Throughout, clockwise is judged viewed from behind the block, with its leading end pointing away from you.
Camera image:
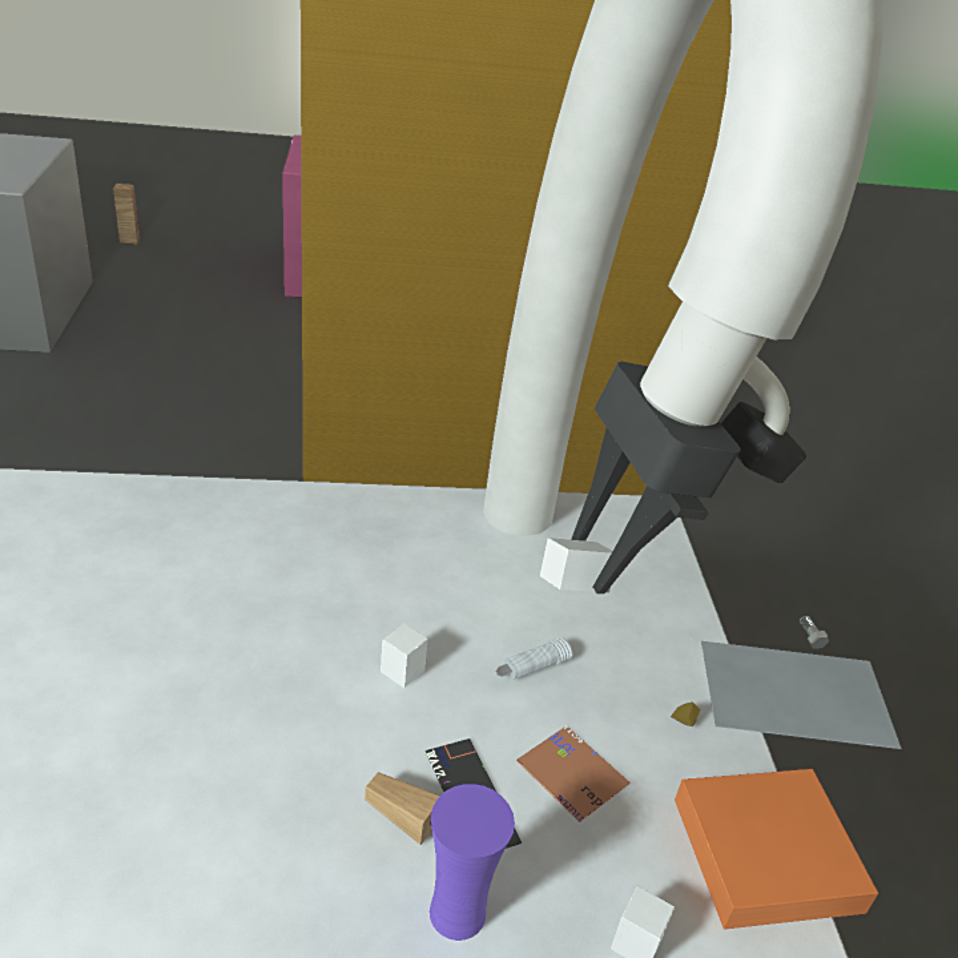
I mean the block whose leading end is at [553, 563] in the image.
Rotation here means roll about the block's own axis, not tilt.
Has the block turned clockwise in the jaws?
Yes
